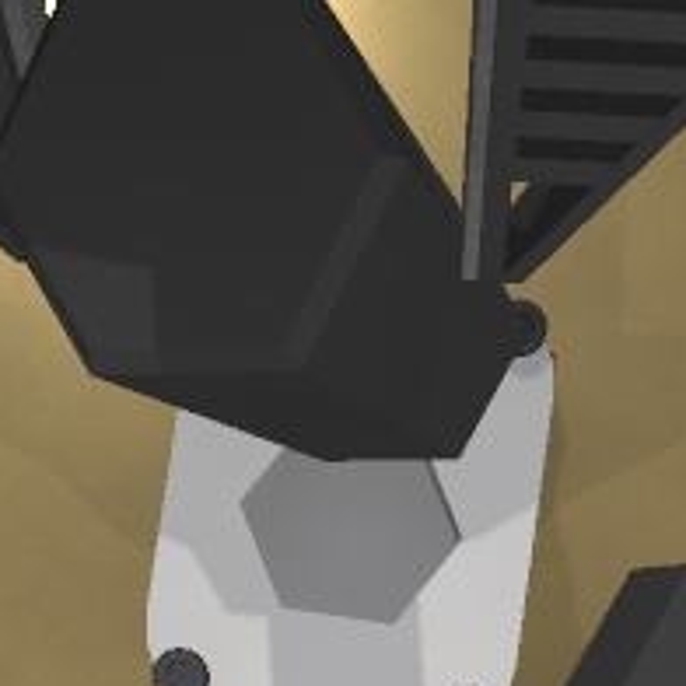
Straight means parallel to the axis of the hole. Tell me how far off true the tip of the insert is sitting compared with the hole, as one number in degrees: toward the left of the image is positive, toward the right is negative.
-14°
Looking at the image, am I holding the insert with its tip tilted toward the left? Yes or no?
No
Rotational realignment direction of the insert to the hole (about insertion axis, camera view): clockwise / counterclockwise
clockwise
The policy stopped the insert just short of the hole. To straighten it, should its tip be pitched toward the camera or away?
Its tip should be pitched toward the camera.
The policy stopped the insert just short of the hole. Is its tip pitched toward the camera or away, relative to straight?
Its tip is pitched away from the camera.
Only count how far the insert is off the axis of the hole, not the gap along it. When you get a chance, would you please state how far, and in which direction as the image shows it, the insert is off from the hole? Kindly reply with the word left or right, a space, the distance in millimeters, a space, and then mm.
right 4 mm
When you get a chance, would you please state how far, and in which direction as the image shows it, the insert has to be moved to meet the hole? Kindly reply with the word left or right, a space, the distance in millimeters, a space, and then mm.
left 4 mm
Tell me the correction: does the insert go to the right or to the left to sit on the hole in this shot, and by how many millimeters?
To the left, 4 millimeters
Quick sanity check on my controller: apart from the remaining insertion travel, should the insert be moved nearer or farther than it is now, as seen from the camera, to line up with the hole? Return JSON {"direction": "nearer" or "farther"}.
{"direction": "nearer"}
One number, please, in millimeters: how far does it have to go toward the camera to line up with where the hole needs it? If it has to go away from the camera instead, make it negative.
+4 mm
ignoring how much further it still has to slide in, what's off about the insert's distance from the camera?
it's too far
